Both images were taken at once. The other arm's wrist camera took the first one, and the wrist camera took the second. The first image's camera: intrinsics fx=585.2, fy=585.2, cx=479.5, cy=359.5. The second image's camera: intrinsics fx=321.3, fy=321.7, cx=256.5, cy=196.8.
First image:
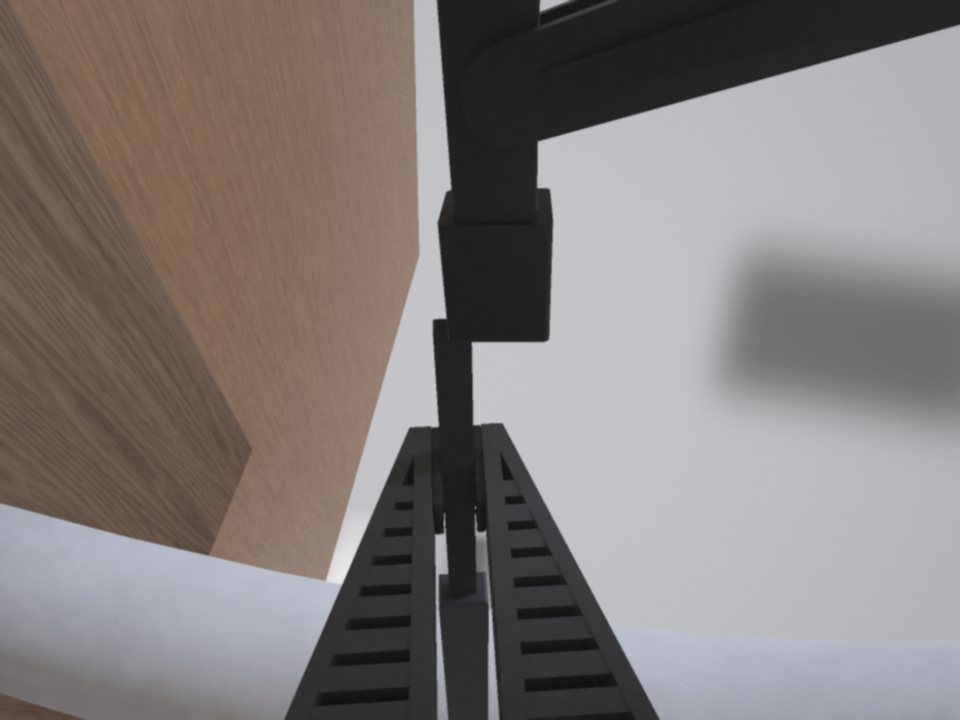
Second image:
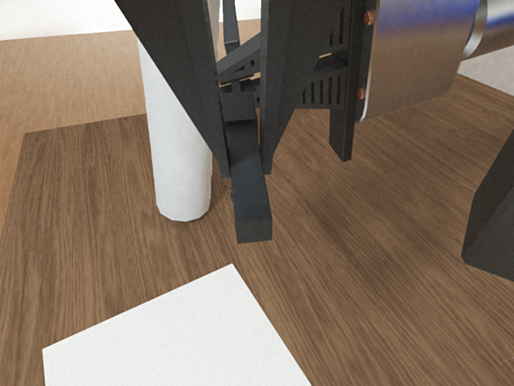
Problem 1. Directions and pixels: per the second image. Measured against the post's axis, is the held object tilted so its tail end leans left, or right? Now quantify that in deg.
Right, 2°
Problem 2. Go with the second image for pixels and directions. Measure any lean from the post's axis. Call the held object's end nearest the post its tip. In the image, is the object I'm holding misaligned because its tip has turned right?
No
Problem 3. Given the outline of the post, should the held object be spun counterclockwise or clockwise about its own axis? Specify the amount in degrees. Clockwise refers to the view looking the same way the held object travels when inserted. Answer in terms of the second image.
Counterclockwise, 7°
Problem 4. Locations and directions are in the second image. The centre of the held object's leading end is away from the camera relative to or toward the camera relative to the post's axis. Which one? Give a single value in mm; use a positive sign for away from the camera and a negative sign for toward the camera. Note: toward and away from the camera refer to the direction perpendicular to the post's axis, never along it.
-7
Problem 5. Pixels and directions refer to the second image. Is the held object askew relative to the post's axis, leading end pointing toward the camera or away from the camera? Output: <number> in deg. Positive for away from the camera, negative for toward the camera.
-2
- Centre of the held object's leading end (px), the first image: [499, 320]
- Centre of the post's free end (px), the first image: [451, 322]
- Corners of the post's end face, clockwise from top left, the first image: [435, 318], [468, 317], [468, 326], [435, 327]
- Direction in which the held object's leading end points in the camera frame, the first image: [0.05, 0.80, 0.60]
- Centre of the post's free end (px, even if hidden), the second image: [239, 122]
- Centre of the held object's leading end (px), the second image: [237, 107]
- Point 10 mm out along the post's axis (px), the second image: [240, 138]
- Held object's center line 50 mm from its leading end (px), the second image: [251, 214]
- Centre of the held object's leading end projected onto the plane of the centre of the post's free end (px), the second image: [237, 107]
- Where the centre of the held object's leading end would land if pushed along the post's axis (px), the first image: [499, 323]
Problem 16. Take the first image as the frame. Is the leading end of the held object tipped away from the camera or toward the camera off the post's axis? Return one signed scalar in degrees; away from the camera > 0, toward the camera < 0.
1
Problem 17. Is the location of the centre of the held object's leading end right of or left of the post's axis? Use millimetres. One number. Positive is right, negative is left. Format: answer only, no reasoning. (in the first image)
7
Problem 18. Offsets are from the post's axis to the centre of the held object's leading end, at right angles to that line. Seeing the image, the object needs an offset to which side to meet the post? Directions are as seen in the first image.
The left
